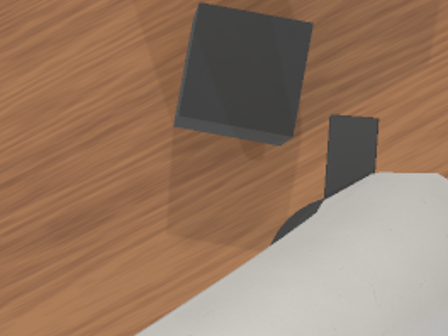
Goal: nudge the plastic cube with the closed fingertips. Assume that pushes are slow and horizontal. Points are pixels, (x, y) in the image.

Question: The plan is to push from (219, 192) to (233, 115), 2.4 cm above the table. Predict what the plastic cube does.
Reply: It slides along with almost no turn.
